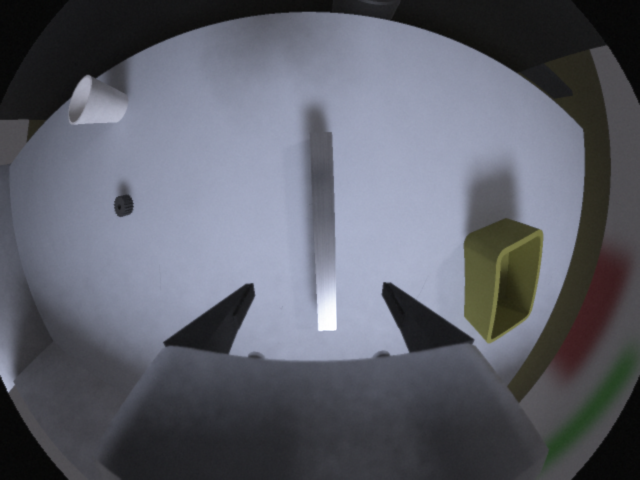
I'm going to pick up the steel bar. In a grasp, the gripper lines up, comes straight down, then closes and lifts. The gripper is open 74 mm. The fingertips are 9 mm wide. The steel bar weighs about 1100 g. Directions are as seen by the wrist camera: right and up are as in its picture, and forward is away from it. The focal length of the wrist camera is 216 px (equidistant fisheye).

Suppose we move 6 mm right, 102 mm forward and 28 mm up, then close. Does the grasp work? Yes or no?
Yes

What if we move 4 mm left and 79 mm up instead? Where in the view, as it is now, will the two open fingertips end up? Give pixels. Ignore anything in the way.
(251, 156) and (374, 154)

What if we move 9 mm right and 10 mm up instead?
(269, 273) and (397, 271)

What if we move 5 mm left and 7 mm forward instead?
(249, 286) and (370, 286)

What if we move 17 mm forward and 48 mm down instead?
(266, 348) and (371, 347)
